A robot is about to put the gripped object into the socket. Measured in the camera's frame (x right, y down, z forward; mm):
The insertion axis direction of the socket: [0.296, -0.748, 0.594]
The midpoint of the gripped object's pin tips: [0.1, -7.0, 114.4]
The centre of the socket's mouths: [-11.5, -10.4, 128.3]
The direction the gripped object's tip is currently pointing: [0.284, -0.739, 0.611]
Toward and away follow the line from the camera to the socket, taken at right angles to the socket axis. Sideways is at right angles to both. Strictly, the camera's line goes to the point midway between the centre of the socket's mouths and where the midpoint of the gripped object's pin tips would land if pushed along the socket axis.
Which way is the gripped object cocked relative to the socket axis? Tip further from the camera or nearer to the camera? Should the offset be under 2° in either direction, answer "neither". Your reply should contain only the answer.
neither
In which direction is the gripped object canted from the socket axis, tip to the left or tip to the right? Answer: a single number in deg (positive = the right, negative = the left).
-0.4
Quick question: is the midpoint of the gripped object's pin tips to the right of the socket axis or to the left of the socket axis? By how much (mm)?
Right, 11.0 mm
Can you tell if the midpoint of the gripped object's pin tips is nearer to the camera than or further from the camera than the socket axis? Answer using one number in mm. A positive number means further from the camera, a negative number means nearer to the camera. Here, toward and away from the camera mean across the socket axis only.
-12.8
